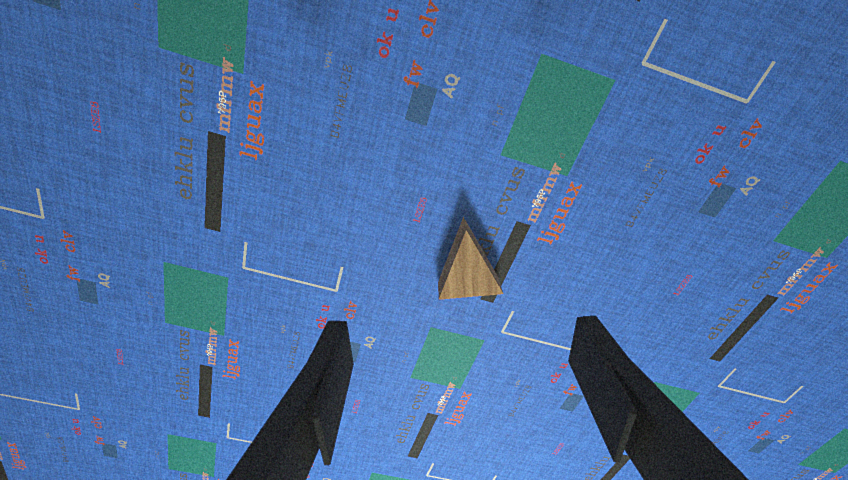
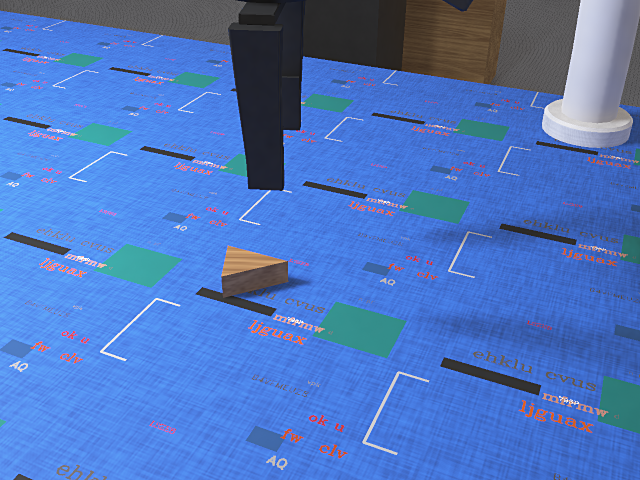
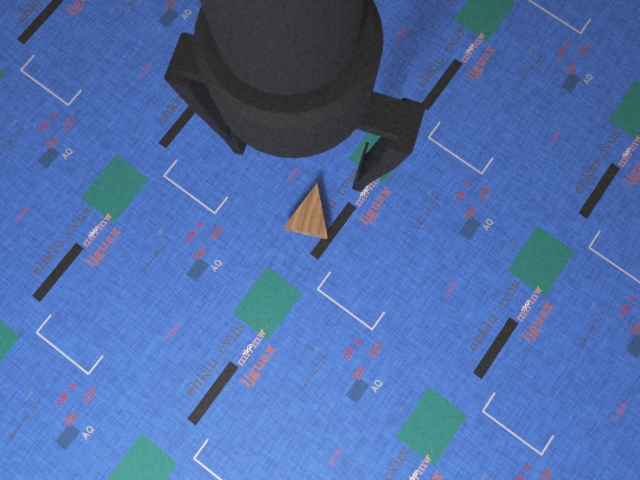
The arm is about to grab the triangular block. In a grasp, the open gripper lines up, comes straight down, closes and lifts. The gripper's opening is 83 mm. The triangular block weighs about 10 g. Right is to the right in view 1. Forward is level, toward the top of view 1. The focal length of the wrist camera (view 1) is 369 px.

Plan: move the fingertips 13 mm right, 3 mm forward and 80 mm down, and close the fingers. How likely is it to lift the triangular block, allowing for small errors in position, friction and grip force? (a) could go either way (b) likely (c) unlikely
a

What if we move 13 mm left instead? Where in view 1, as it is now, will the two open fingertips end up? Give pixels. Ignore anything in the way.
(317, 342) and (537, 339)

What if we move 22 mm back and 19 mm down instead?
(362, 351) and (548, 347)

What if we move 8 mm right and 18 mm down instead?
(377, 313) and (575, 309)

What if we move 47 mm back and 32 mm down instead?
(370, 368) and (533, 366)
